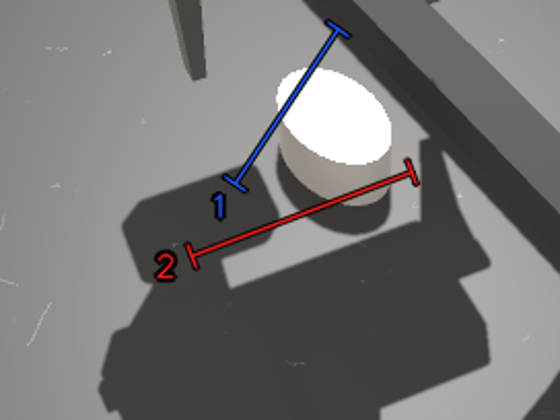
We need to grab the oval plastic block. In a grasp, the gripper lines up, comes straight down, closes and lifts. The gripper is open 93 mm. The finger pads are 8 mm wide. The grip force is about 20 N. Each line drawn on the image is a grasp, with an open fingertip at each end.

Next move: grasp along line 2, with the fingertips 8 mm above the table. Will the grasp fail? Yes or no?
Yes
